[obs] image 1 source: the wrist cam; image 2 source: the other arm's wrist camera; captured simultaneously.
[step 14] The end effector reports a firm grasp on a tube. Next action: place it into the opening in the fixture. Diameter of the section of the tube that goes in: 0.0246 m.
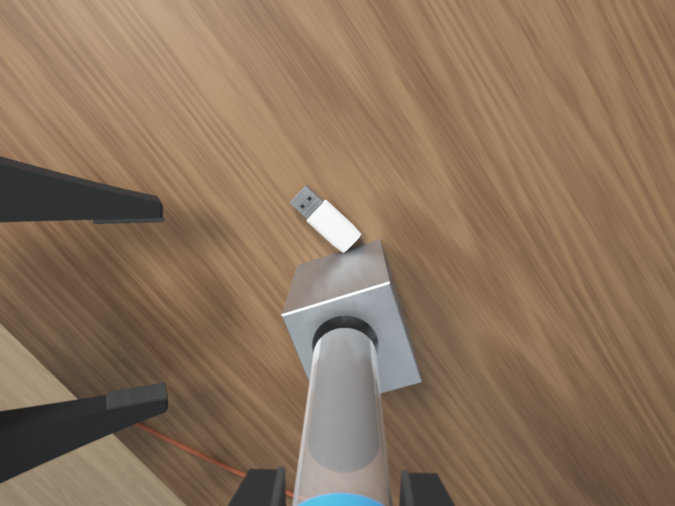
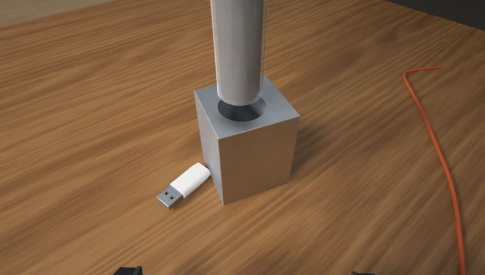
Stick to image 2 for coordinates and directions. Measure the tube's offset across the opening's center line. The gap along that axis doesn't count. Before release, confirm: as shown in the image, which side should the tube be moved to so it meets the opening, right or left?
Right
